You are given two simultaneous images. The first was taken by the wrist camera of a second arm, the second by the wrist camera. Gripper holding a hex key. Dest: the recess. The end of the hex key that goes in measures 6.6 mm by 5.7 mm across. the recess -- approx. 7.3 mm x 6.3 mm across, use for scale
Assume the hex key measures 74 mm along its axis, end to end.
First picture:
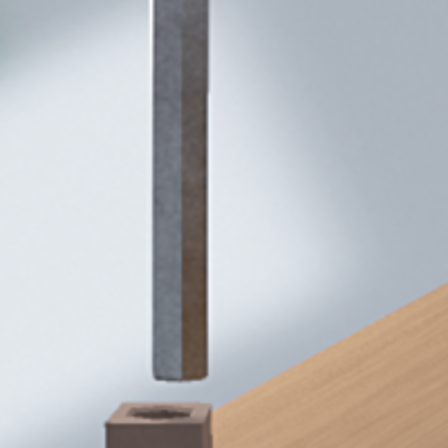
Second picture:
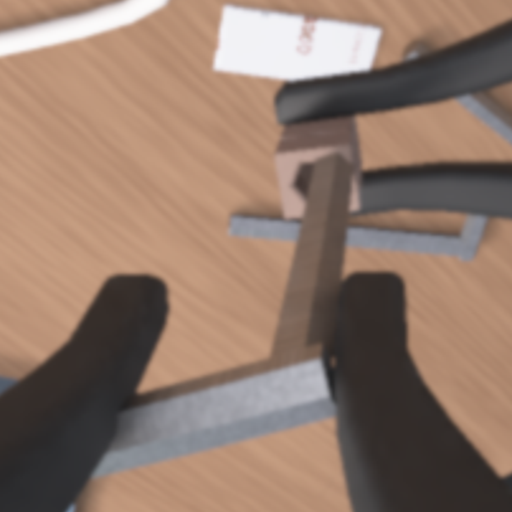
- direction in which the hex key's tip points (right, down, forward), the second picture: [0.09, -0.31, 0.95]
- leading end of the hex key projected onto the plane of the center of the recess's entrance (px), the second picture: [334, 164]
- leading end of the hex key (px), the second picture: [333, 172]
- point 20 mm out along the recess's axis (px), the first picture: [158, 227]
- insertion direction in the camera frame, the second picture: [0.09, -0.31, 0.95]

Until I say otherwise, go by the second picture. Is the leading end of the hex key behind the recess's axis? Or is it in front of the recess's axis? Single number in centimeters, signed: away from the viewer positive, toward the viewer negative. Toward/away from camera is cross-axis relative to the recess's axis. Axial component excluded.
-0.3

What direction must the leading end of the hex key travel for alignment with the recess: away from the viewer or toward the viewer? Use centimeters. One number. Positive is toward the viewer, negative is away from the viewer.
-0.3

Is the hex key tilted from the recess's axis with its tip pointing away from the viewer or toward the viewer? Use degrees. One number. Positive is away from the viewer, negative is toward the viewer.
0
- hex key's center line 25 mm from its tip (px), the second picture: [324, 225]
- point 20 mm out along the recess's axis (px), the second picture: [308, 224]
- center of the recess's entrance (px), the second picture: [316, 182]
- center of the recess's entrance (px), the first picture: [160, 412]

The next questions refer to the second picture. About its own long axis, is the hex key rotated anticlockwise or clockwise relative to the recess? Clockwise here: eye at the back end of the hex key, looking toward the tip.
anticlockwise

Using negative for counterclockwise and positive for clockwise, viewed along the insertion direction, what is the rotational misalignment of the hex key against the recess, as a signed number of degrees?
-10°
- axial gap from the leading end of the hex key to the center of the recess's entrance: 0.4 cm
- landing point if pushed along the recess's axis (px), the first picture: [179, 418]

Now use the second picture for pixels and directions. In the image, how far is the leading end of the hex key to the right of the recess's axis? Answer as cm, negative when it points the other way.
0.2

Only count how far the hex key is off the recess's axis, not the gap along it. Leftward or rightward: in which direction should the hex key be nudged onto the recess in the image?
Leftward
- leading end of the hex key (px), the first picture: [179, 378]

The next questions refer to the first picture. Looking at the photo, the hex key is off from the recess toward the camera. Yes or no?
Yes

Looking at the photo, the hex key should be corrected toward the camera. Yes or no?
No
